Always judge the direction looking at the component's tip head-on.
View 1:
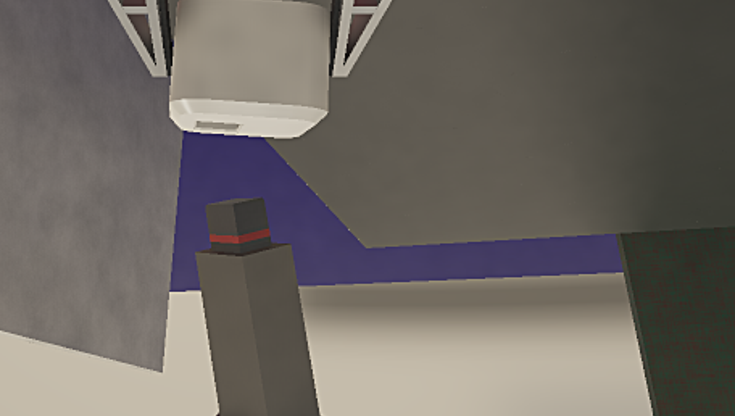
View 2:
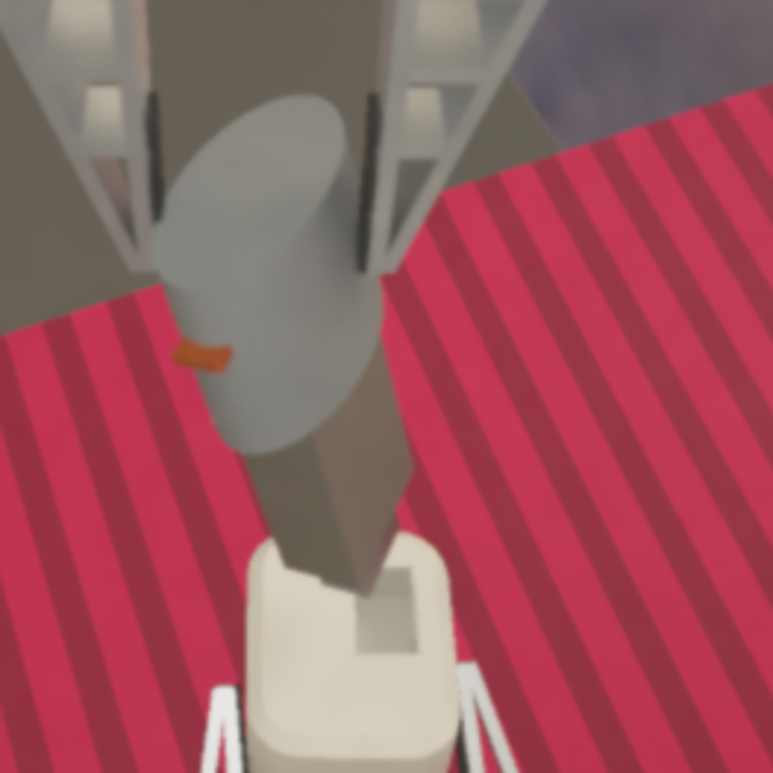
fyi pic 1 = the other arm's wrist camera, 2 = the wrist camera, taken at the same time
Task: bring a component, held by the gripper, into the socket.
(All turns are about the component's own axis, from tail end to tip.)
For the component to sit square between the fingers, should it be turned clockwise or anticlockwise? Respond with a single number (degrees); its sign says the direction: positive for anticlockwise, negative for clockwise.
-25
